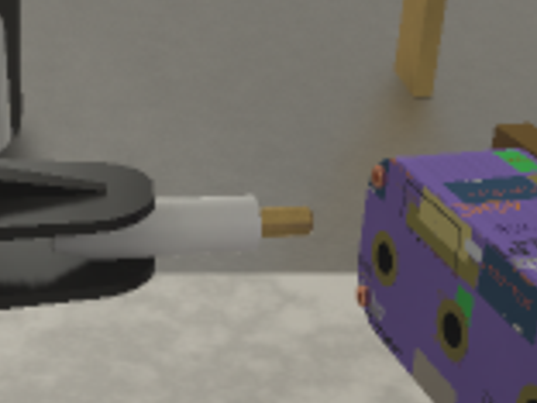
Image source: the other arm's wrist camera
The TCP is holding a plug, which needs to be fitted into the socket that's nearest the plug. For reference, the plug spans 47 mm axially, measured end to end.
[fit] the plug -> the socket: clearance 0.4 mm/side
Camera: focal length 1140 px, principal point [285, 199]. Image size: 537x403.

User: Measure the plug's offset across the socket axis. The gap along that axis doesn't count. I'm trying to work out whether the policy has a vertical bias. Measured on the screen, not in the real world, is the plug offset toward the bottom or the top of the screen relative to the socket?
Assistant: Top
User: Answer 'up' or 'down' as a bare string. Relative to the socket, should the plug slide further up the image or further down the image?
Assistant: down
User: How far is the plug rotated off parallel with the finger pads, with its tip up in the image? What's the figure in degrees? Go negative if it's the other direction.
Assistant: -4
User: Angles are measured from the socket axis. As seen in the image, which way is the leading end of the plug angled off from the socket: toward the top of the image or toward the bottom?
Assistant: bottom
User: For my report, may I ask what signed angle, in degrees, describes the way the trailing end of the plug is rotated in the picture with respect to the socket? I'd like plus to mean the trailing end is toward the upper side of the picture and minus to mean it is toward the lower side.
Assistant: +3°
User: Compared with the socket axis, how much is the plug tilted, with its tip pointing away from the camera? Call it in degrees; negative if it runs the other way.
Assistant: -2
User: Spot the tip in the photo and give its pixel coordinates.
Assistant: [310, 220]
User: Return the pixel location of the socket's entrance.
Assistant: [384, 258]
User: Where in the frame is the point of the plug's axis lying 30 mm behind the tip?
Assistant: [148, 228]
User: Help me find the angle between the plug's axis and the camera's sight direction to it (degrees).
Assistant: 70°
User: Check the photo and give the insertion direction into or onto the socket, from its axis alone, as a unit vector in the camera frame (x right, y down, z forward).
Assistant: [0.93, -0.08, 0.37]
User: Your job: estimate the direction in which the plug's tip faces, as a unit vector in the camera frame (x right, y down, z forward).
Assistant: [0.94, -0.04, 0.33]
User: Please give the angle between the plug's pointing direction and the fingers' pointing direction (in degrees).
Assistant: 11°
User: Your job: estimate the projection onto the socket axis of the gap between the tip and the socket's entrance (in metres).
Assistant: 0.0152 m
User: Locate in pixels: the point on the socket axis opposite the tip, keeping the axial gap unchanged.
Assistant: [310, 266]
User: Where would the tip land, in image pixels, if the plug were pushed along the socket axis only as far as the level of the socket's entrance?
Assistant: [385, 213]
